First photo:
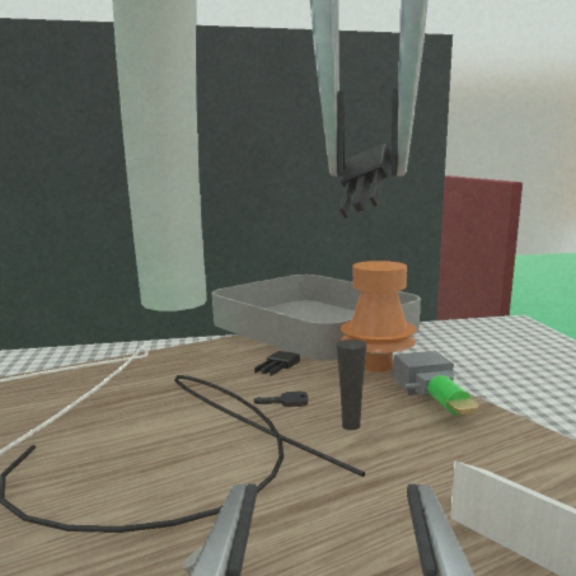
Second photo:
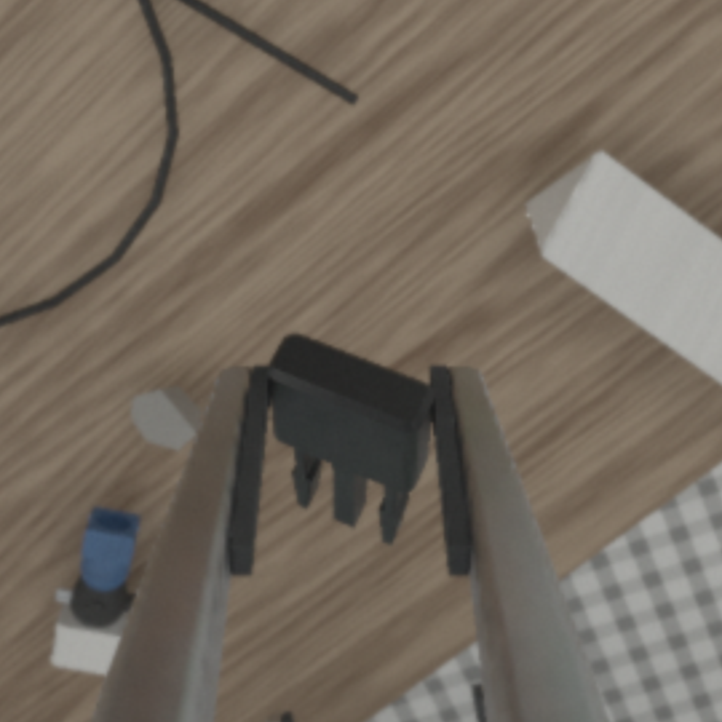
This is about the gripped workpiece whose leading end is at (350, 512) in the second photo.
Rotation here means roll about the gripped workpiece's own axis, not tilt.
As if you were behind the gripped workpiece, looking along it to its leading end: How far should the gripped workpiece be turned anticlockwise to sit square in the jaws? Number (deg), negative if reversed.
24

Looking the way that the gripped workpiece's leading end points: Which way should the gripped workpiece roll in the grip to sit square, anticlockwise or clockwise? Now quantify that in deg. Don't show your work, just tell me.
Anticlockwise, 24°

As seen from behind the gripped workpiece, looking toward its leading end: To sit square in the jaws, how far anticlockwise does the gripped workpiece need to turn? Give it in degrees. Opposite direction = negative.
24
